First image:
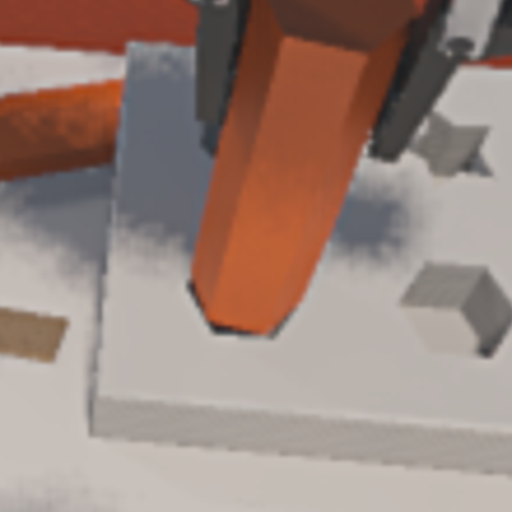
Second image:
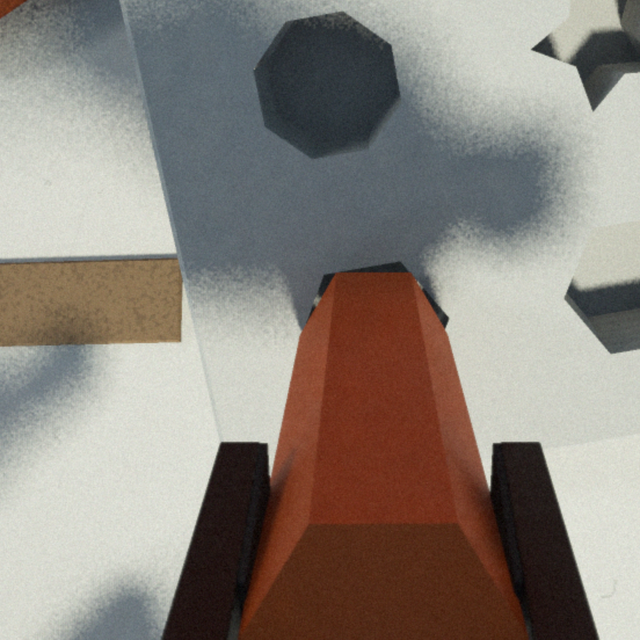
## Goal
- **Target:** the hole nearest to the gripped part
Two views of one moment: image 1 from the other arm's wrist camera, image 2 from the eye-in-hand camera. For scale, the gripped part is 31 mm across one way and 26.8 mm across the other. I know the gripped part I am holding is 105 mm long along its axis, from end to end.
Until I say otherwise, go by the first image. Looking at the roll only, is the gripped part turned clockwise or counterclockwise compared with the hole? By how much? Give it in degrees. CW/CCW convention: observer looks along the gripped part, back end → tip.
10 degrees clockwise
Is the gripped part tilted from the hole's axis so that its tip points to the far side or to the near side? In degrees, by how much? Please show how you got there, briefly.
If it were straight, the gripped part would be seen about 31° from end-on
It's seen about 33° from end-on
Its back end leans 33 - 31 = 2° to the far side, so its tip points to the near side
Final answer: 2 degrees to the near side
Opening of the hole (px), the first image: x=245, y=290
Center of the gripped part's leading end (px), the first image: x=246, y=285
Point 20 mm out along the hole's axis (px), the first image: x=256, y=251
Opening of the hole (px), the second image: x=374, y=331
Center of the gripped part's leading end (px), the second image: x=373, y=334
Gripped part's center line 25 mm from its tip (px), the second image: x=375, y=376
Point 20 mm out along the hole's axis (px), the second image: x=373, y=365
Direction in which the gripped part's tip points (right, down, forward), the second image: [-0.02, -0.17, 0.99]
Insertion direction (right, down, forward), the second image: [0.00, -0.20, 0.98]
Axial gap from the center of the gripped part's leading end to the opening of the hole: 2.5 mm
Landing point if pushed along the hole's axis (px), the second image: x=373, y=330
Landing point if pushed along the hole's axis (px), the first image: x=245, y=290
